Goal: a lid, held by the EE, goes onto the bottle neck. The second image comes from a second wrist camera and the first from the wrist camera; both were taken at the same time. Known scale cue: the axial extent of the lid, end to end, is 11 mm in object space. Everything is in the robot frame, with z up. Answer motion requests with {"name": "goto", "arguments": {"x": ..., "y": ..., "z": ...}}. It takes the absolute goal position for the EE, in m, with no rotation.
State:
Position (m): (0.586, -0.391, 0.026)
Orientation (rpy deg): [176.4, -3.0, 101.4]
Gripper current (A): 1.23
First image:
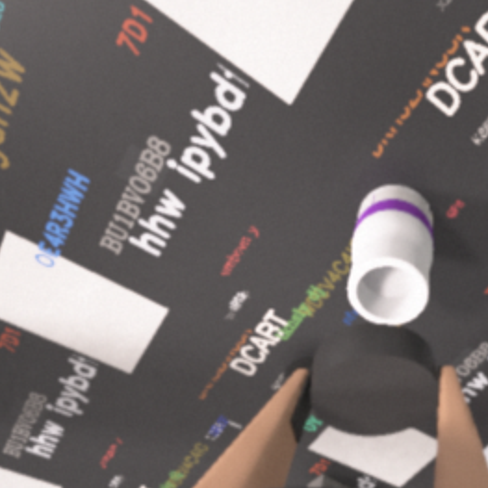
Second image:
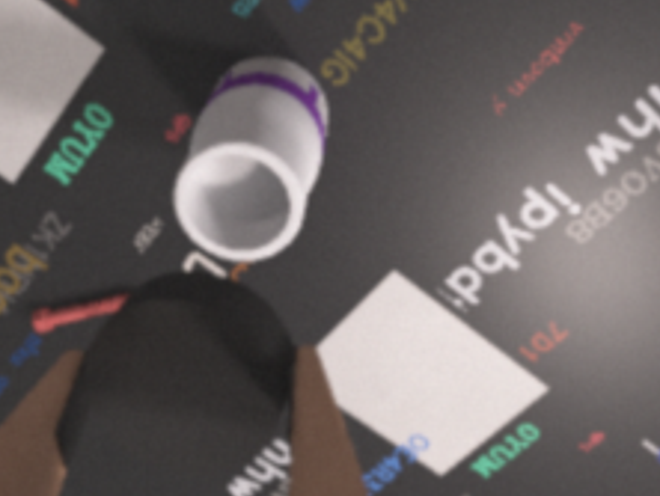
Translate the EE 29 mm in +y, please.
{"name": "goto", "arguments": {"x": 0.586, "y": -0.362, "z": 0.026}}
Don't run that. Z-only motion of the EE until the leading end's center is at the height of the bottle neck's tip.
{"name": "goto", "arguments": {"x": 0.586, "y": -0.391, "z": -0.019}}
